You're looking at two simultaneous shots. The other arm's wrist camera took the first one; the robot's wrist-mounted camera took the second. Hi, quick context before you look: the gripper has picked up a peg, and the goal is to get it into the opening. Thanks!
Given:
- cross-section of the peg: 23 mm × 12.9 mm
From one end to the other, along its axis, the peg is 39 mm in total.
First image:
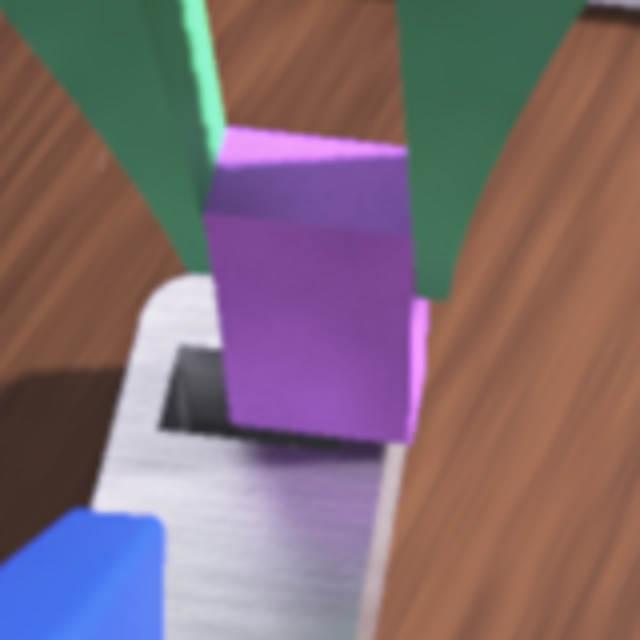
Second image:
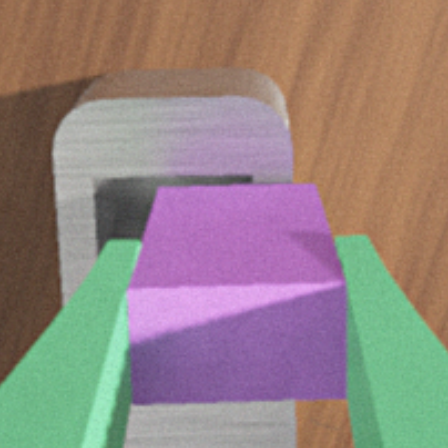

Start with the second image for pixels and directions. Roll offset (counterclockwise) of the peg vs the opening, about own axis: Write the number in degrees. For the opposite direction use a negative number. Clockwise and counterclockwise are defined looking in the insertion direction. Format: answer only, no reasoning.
0

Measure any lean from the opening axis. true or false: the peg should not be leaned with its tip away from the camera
true

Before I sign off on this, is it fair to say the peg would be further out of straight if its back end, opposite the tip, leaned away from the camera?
No

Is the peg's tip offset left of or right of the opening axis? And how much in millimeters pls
right, 10 mm

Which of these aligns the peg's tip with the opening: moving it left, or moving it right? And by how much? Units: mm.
left, 10 mm
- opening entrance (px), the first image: [257, 397]
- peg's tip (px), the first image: [329, 394]
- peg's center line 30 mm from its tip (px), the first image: [320, 234]
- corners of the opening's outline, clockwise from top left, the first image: [177, 343], [356, 363], [339, 452], [156, 431]
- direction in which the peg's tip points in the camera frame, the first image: [-0.04, 0.53, 0.85]
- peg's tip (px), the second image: [238, 227]
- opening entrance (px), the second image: [174, 219]
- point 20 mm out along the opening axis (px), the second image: [161, 277]
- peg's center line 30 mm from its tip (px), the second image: [238, 311]
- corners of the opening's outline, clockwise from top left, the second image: [92, 177], [252, 174], [254, 261], [97, 264]
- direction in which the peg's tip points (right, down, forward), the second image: [-0.03, -0.13, 0.99]
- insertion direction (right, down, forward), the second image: [-0.02, -0.19, 0.98]
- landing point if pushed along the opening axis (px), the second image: [238, 220]
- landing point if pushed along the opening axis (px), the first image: [330, 407]

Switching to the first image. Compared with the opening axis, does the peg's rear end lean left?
no

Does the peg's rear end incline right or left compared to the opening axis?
right
